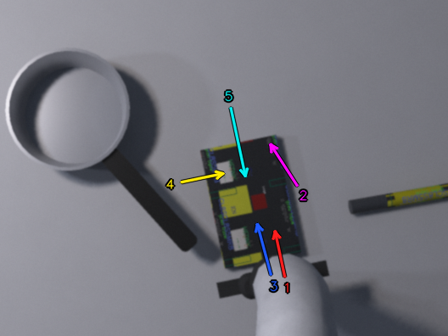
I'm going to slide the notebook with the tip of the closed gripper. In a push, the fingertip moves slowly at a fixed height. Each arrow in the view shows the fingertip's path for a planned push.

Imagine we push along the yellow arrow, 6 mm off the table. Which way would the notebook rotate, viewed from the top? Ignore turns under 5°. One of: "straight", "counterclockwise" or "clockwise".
clockwise
